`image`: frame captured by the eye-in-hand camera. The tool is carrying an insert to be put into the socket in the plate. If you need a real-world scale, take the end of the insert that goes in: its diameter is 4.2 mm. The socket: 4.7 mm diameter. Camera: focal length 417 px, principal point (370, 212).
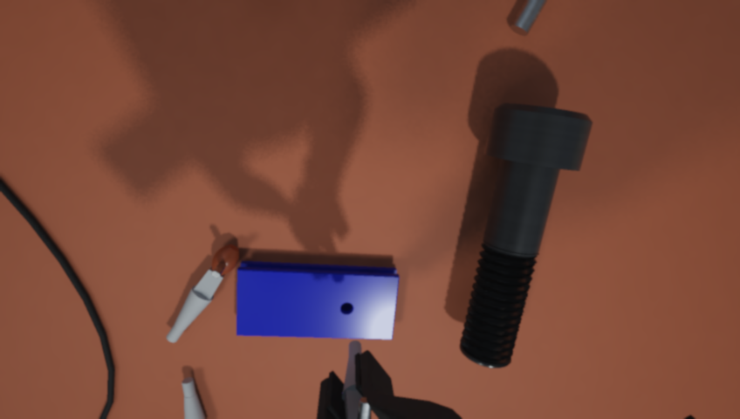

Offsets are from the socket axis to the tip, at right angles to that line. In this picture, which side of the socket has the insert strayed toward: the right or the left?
It has strayed toward the right.
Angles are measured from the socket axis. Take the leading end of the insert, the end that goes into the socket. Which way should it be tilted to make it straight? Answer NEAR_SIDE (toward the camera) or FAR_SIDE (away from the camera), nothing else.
FAR_SIDE
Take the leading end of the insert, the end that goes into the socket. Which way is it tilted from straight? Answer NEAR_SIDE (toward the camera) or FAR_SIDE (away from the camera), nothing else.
NEAR_SIDE
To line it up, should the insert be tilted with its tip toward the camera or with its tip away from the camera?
Tilt it 5° with its tip away from the camera.
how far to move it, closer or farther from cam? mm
closer, 1.7 mm
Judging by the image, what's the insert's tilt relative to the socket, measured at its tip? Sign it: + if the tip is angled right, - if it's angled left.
2°
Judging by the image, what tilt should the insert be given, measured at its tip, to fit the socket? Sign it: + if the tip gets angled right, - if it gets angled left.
-2°
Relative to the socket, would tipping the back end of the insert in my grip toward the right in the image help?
Yes
